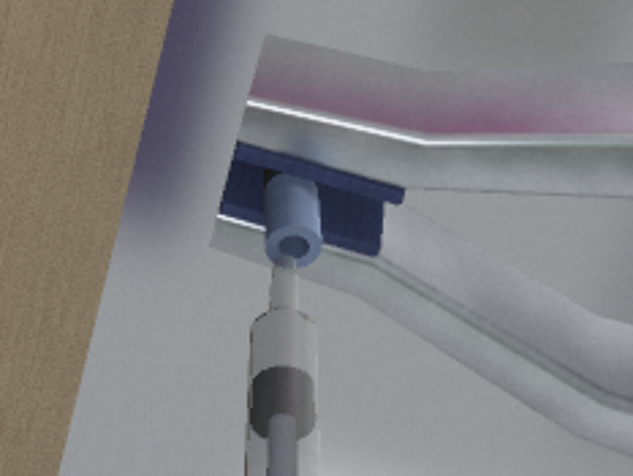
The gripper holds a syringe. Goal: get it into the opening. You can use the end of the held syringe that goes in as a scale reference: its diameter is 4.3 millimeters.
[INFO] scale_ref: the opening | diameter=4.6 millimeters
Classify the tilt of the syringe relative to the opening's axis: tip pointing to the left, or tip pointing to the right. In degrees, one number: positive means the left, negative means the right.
-2
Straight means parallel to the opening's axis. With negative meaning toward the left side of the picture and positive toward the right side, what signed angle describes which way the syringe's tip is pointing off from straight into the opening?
+2°
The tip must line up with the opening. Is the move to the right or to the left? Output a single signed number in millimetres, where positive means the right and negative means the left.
+1.4
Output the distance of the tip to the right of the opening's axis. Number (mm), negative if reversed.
-1.4
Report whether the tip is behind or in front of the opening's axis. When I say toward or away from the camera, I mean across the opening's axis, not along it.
behind
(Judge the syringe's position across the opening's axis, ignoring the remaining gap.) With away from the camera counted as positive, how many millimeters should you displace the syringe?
-2.7 mm
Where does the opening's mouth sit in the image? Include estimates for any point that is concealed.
[293, 247]
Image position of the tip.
[284, 262]
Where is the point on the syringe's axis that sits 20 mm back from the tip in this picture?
[283, 365]
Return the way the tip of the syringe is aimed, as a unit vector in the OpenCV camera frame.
[0.03, -0.77, 0.63]
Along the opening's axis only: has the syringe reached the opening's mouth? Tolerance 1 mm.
yes
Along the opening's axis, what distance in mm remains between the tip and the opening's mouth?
0.2 mm
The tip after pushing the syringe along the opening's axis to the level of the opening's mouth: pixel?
[284, 262]
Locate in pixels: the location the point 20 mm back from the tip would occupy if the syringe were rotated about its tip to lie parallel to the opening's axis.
[288, 367]
